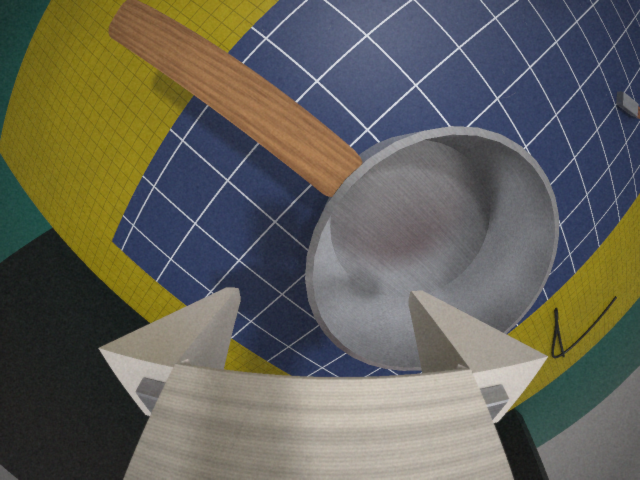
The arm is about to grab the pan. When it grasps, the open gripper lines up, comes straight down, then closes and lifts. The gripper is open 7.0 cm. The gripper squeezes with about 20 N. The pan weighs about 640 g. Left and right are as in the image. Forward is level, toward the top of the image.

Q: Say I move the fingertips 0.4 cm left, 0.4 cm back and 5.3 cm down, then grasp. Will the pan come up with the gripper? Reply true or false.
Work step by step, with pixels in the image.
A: Open fingertips: (257, 245) and (378, 247)
Their height above the table: 3.4 cm
Way in: clear.
The fingers overlap it by 3.4 cm from their tips.
Width at the pads: 0.8 cm
Once gripped, the pads press on it about 5° from head-on.
Weight: about 640 g
Center of mass: (417, 233), 6.2 cm horizontally from the middle of where it's gripped
The pads can hold that.
Answer: true

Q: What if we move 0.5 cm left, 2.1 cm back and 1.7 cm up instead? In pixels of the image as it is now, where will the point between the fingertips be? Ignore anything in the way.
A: (311, 362)

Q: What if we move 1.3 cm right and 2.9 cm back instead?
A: (350, 345)
